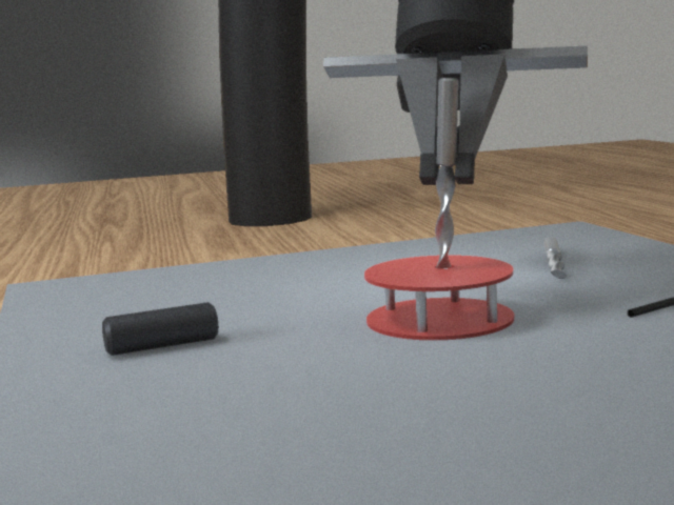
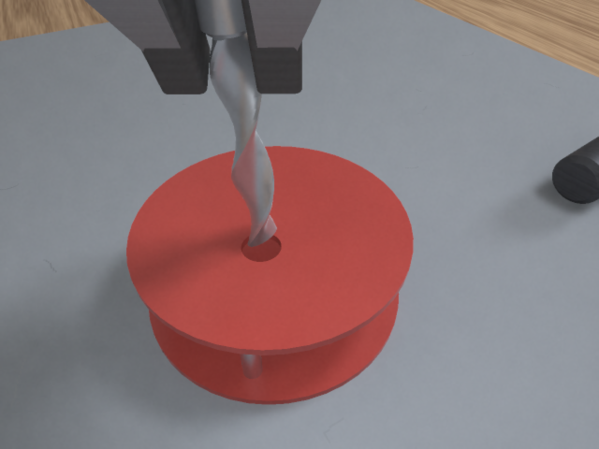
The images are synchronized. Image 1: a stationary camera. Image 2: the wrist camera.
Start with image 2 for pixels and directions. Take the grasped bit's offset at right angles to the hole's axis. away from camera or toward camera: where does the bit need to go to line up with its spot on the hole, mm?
toward camera, 3.5 mm
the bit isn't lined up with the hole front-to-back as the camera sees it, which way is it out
back, away from the camera
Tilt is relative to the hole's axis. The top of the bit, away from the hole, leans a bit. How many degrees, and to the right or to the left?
3° to the left
